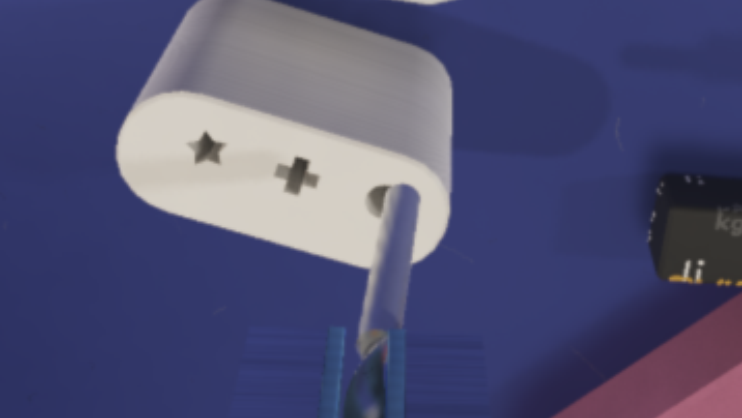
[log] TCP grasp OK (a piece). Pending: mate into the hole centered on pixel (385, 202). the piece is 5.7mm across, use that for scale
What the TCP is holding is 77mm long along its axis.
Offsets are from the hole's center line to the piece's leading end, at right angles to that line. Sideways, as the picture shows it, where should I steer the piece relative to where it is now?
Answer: Further left

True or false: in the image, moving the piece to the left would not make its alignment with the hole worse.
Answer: True

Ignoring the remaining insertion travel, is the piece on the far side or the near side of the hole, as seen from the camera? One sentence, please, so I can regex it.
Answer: It is on the near side.

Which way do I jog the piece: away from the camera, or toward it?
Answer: away

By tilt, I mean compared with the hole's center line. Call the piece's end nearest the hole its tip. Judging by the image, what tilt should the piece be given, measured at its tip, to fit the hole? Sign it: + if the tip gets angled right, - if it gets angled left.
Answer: -3°
